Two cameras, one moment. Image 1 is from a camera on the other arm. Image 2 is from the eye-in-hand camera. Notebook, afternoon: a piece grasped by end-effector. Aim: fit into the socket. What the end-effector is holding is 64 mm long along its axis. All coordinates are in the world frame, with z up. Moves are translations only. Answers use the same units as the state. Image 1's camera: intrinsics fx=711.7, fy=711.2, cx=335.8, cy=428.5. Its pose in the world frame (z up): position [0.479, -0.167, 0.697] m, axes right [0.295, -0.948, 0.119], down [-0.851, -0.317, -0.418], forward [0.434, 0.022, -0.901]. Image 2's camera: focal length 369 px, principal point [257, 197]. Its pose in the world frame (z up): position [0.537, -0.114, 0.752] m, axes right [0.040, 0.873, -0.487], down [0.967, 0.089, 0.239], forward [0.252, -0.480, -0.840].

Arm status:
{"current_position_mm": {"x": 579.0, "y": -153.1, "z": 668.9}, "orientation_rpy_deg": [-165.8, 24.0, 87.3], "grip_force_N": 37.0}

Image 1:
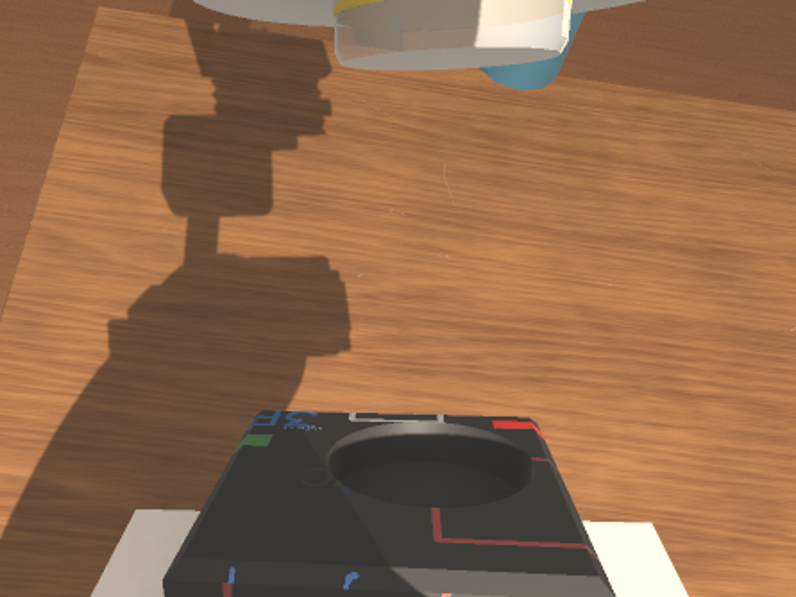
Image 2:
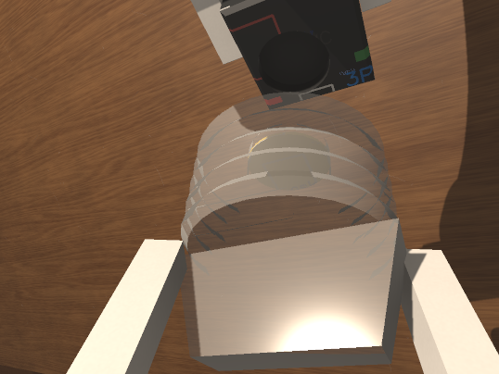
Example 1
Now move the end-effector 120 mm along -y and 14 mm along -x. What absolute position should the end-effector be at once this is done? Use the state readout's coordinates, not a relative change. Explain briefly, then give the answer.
Now at {"x": 579.0, "y": -153.1, "z": 668.9}
Move by {"x": -14.0, "y": -120.0, "z": 0.0}
x: 579.0 - 14.0 = 565.0
y: -153.1 - 120.0 = -273.1
z: 668.9 + 0.0 = 668.9
Answer: {"x": 565.0, "y": -273.1, "z": 668.9}
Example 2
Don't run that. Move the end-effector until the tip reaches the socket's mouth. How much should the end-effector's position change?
{"x": -30.3, "y": -14.9, "z": -38.7}
